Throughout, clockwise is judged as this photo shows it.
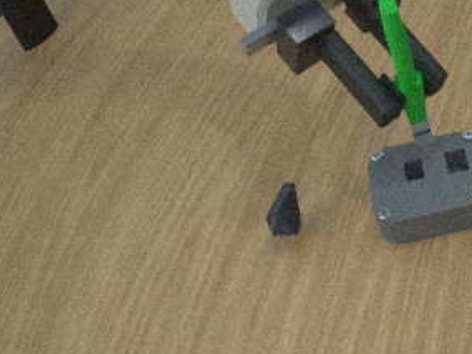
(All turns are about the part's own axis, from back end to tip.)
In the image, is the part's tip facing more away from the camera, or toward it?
Away
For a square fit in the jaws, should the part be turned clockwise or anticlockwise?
Anticlockwise
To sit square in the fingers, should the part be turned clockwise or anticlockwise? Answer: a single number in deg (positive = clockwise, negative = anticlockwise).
-29
